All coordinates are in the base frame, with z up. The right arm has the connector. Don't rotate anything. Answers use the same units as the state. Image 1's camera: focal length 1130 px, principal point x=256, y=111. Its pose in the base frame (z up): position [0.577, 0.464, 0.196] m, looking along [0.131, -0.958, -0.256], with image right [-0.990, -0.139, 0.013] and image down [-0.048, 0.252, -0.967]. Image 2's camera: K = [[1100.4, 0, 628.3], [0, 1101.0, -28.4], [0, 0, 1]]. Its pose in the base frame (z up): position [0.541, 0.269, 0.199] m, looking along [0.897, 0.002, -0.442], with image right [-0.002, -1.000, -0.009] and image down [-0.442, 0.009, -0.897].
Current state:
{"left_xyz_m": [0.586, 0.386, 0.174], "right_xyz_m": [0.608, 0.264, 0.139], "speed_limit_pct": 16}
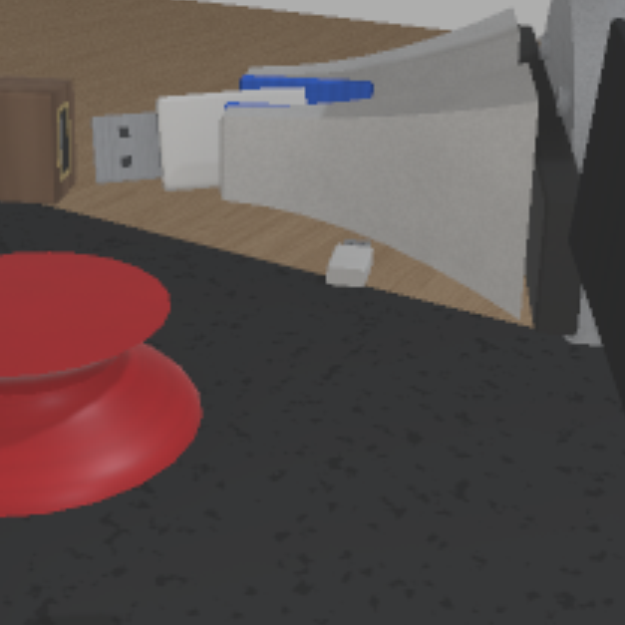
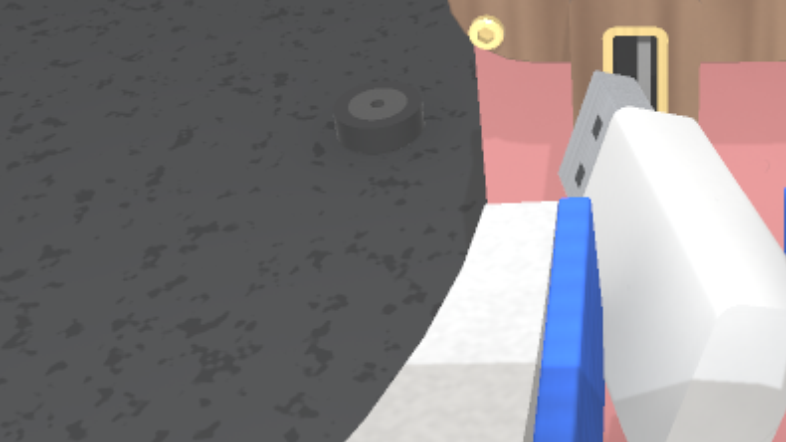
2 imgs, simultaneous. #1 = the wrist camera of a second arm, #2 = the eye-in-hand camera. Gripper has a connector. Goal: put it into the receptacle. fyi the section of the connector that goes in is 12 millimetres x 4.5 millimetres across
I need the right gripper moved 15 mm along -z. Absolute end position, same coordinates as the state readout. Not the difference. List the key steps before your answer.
Now at [0.608, 0.264, 0.139]
Move by [0.000, 0.000, -0.015]
x: 0.608 + 0.000 = 0.608
y: 0.264 + 0.000 = 0.264
z: 0.139 - 0.015 = 0.124
=> [0.608, 0.264, 0.124]
